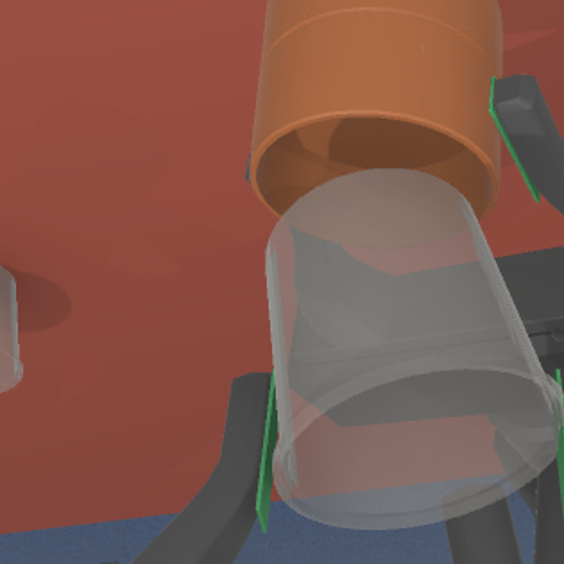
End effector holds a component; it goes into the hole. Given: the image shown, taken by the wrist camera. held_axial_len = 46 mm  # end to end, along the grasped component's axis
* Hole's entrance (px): (374, 190)
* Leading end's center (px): (373, 254)
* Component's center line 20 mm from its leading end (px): (393, 334)
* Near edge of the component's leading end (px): (370, 169)
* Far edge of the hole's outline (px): (371, 246)
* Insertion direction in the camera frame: [0.05, -0.96, 0.29]
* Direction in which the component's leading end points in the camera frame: [-0.20, -0.82, 0.53]
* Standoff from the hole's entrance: 10 mm
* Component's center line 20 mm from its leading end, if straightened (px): (367, 352)
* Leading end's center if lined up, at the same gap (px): (371, 236)
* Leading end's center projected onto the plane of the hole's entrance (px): (376, 209)
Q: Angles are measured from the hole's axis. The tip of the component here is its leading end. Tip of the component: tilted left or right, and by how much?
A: Left by 12.9°
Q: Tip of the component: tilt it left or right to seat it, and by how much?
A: Right by 12.9°
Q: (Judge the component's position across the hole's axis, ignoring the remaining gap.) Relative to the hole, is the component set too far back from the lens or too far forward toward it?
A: Too far back from the lens, 7 mm.
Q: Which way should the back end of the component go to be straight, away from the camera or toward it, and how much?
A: Away from the camera, 17.4 degrees.
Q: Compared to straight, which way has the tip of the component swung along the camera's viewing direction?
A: Away from the camera
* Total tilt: 21.6°
